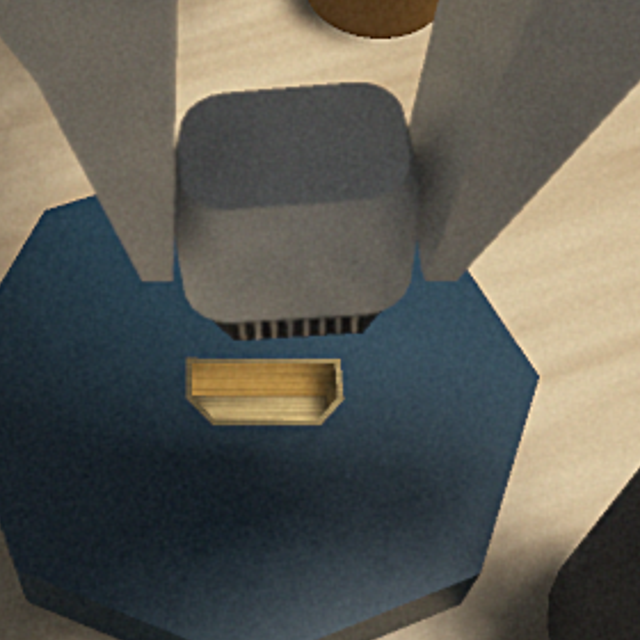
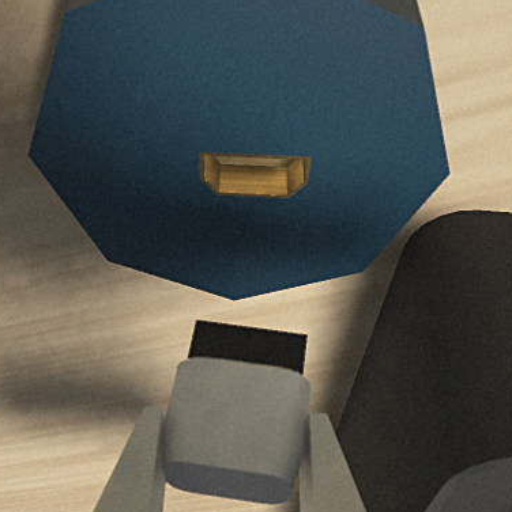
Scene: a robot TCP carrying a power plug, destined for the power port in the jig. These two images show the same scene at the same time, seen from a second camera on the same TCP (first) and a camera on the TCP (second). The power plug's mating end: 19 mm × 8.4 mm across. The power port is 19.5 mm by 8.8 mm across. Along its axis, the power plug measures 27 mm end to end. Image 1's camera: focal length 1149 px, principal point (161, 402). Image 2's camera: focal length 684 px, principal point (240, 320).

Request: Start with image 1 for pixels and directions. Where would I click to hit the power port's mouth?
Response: (264, 391)

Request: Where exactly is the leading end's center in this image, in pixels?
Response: (296, 303)

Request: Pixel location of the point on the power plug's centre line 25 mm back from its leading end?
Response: (292, 155)

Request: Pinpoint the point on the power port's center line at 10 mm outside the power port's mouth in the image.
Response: (270, 351)

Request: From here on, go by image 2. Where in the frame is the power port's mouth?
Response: (254, 176)

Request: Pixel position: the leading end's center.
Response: (250, 339)

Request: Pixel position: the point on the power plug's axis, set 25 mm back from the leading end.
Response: (228, 474)

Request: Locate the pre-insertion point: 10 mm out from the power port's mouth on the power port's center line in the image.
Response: (253, 211)

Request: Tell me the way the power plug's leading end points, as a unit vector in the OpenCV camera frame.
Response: [0.15, -0.82, 0.56]

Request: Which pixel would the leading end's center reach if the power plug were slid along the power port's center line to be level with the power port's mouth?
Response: (254, 210)

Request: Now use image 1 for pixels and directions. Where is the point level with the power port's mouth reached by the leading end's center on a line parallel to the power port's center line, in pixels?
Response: (270, 450)

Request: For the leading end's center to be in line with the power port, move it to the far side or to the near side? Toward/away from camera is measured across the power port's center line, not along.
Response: far side

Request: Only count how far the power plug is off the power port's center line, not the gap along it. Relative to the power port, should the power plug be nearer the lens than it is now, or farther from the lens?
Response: Farther

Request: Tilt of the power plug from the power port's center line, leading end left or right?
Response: right

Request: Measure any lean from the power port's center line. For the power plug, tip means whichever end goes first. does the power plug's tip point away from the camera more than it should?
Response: yes
